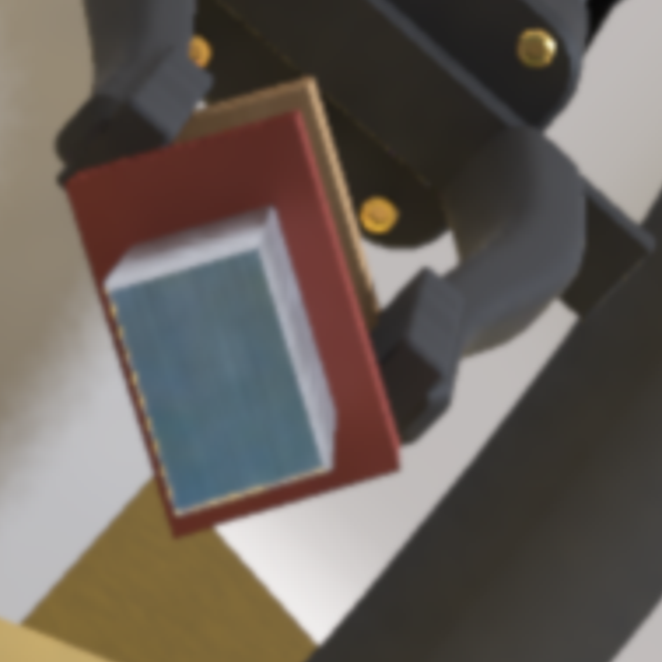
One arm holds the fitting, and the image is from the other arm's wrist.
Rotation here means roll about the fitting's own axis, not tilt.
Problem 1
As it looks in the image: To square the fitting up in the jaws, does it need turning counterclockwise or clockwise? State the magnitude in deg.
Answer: counterclockwise, 32 deg
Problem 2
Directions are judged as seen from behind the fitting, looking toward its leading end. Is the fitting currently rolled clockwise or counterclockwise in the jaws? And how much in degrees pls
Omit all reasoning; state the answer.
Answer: counterclockwise, 32 deg
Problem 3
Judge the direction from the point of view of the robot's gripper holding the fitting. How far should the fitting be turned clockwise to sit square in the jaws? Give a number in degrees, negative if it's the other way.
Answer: 32
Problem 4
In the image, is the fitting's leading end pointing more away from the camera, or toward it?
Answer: toward
